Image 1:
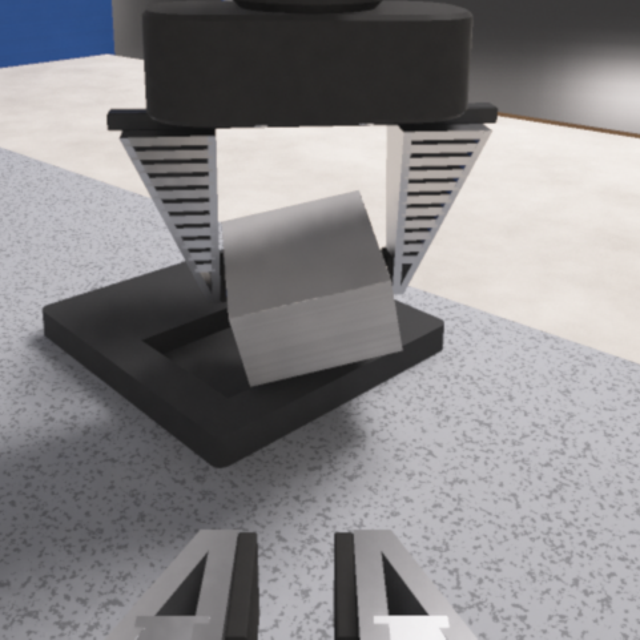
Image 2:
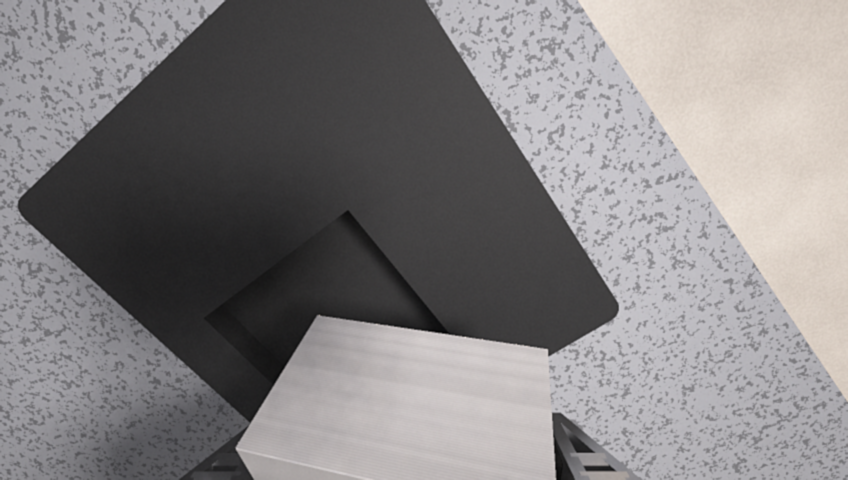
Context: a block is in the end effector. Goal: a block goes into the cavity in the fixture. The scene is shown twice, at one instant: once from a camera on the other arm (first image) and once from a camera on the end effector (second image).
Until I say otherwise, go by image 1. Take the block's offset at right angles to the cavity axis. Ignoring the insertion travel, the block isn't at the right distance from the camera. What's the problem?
It's too close to the camera.

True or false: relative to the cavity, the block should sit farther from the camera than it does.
True

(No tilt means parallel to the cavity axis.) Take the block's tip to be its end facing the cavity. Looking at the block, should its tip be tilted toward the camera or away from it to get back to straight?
toward

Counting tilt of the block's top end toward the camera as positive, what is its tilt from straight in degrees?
16.9°
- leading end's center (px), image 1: (315, 315)
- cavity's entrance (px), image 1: (241, 342)
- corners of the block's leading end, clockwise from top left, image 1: (240, 285), (370, 254), (402, 350), (250, 387)
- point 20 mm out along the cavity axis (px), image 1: (240, 294)
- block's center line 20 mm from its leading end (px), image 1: (305, 275)
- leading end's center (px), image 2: (428, 399)
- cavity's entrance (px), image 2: (336, 335)
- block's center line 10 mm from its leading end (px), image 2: (420, 436)
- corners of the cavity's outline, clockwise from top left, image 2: (203, 318), (348, 209), (465, 352), (327, 436)
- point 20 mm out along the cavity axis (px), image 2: (318, 380)
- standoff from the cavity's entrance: 14.9 mm
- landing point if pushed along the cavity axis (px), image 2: (427, 364)
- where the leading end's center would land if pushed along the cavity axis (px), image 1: (315, 351)

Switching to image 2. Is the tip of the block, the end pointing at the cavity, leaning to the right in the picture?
Yes

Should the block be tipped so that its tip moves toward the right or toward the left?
Its tip should move toward the left.

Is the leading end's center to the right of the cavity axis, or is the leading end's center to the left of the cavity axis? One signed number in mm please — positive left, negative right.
-28.5

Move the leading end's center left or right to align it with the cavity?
left
